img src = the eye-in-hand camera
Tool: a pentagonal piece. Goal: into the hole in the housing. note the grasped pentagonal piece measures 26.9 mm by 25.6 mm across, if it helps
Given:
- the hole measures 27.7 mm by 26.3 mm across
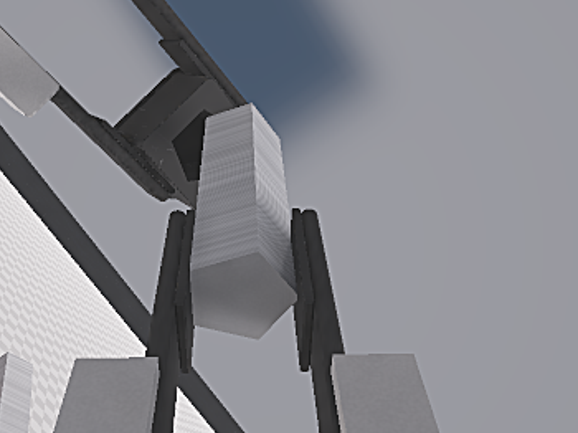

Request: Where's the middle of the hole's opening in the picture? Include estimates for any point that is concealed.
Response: [206, 147]
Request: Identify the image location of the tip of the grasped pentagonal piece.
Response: [239, 139]
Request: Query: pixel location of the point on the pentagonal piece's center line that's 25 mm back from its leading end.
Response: [239, 172]
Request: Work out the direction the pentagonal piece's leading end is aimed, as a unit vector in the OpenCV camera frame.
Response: [-0.02, -0.57, 0.82]
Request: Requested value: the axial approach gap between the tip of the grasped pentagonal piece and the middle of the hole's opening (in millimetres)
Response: 18
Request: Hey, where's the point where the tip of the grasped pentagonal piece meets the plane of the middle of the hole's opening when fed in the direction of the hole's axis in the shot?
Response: [217, 131]
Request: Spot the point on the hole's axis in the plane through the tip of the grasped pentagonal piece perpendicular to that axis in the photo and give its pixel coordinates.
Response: [228, 156]
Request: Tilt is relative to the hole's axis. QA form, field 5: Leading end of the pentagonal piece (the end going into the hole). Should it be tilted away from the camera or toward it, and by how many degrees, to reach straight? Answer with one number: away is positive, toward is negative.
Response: -22°
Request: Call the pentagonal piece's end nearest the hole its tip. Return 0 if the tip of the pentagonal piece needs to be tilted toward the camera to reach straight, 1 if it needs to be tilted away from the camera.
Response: 0
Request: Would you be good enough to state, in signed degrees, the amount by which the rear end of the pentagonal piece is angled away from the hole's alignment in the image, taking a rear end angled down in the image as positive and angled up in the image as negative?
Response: +24°
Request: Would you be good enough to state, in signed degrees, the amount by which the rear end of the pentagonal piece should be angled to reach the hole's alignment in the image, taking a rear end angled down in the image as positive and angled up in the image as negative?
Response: -24°
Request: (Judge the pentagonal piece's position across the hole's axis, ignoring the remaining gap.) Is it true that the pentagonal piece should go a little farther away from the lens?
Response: No
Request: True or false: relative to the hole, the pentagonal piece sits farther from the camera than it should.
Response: True
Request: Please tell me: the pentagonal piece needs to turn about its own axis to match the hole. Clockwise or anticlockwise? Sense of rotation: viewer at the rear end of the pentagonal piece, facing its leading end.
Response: anticlockwise
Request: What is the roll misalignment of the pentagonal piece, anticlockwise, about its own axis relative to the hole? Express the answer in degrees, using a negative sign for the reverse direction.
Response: -16
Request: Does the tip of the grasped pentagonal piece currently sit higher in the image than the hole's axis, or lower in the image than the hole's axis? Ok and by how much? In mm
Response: 7 mm higher
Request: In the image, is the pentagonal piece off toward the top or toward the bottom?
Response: Top
